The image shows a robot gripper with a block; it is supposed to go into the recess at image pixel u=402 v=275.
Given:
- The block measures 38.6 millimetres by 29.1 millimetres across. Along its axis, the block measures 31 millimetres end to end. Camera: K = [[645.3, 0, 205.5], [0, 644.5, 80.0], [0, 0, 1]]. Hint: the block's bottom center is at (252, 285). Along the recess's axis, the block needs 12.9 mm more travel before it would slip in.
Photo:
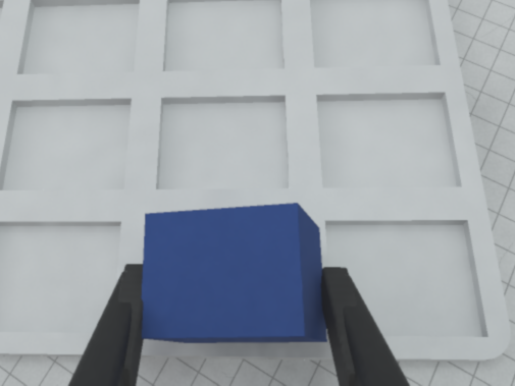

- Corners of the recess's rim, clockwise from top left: (324, 220), (467, 220), (488, 337), (332, 335)
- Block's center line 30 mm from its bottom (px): (220, 271)
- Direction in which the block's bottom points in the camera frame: [0.32, 0.39, 0.87]
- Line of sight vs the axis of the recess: 16°
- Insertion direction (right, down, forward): [0.08, 0.47, 0.88]
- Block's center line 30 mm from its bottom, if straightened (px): (250, 260)
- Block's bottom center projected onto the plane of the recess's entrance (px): (253, 294)

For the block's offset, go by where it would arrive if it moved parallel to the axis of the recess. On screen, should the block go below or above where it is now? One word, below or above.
above

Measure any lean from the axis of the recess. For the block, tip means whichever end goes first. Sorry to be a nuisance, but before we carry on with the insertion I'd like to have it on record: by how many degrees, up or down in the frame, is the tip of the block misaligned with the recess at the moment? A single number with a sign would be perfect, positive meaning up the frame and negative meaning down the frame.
+4°

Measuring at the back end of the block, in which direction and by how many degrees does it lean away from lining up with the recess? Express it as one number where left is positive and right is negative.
+14°

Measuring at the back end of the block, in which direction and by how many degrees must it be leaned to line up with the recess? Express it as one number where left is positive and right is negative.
-14°

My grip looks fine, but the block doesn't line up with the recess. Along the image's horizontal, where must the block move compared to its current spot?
To the right of it.

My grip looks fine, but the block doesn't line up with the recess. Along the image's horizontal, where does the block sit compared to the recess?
To the left of it.
